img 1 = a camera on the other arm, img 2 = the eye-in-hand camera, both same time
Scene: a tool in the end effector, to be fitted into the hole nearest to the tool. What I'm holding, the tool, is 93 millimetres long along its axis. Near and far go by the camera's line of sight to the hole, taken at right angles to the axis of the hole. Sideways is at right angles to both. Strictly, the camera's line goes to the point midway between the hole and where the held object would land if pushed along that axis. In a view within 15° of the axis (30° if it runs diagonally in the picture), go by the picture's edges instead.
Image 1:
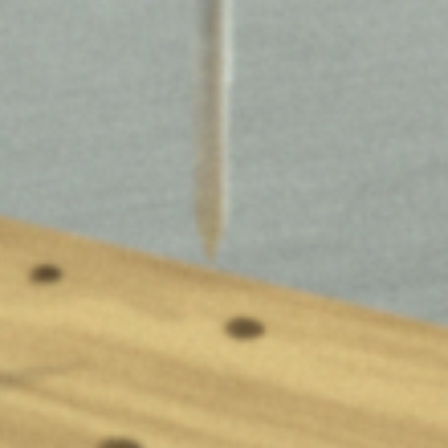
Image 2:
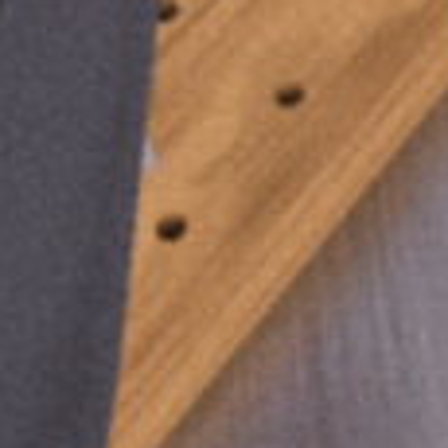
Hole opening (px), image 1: [243, 328]
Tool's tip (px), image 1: [211, 261]
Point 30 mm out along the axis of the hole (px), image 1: [245, 80]
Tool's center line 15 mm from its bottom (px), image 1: [210, 136]
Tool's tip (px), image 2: [154, 176]
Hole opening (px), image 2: [171, 226]
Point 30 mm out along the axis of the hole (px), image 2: [127, 137]
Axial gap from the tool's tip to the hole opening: 9.5 mm
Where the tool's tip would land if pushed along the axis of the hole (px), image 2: [167, 203]
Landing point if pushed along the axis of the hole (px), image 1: [211, 335]

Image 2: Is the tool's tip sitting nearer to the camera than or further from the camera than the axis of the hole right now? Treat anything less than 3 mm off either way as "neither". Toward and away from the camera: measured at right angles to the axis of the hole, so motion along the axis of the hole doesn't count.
Further

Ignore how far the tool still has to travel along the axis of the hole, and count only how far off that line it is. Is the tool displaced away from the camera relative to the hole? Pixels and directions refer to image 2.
Yes

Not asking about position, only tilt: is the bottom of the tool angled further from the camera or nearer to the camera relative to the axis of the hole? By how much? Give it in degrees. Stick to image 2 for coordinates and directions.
Unclear from this view: probably between 19.0° nearer and 14.0° further. A closer look or another angle would help.

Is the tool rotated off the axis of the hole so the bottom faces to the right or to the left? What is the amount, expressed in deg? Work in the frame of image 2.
Hard to tell from this view: probably between 15.0° left and 19.0° right. I'd look again from closer, or from another side.

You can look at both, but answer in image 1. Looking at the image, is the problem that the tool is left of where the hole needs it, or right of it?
It's left of it.

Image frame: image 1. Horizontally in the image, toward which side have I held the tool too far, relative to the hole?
The left.

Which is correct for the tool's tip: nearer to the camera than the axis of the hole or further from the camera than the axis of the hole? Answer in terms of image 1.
Nearer

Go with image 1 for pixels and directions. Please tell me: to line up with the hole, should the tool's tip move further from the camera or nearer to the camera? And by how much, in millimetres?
1.7 mm further
